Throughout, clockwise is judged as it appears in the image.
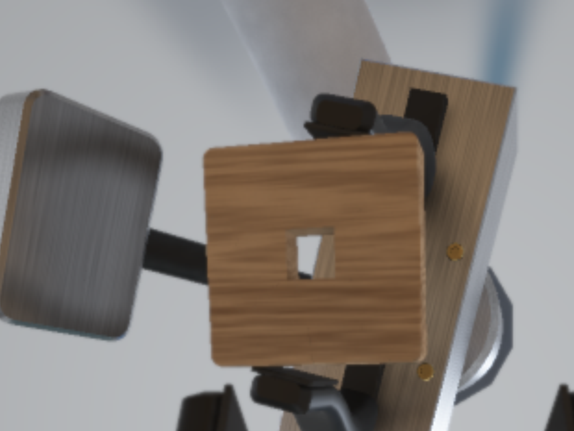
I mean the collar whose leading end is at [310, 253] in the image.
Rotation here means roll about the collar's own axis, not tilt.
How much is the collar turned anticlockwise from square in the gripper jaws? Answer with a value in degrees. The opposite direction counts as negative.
+15
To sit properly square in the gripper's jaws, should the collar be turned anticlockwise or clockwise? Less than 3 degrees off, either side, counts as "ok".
clockwise
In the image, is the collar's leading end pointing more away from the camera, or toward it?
toward
